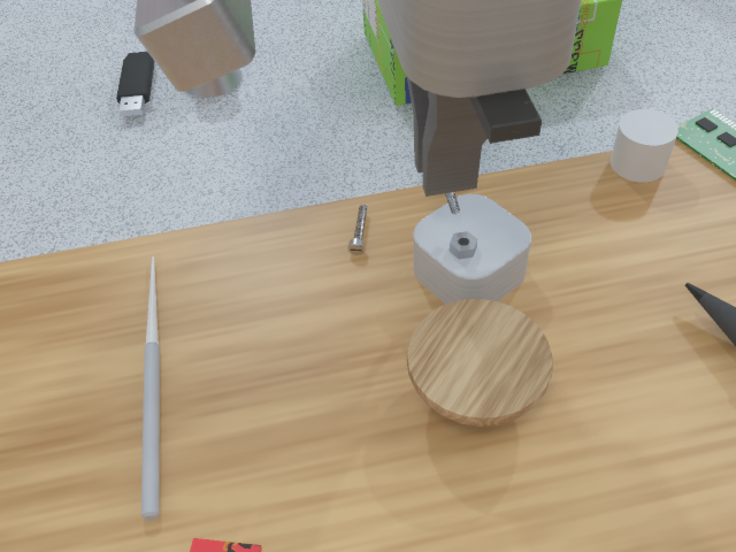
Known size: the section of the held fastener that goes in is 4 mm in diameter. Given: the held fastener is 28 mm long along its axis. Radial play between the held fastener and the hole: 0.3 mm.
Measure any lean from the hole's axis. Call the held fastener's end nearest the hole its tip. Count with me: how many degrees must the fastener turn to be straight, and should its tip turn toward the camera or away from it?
8 degrees, toward the camera.
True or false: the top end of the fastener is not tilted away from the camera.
True
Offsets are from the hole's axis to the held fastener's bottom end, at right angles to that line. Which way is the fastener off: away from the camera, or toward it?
away
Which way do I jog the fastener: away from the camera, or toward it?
toward
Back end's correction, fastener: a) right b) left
a
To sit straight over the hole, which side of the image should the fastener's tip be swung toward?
Left
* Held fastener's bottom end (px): x=455, y=211
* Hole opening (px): x=463, y=241
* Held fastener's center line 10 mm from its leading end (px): x=450, y=196
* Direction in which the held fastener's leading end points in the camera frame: [0.28, 0.53, 0.80]
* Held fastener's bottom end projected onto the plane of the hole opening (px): x=455, y=219
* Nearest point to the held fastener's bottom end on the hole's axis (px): x=464, y=232
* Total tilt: 15°
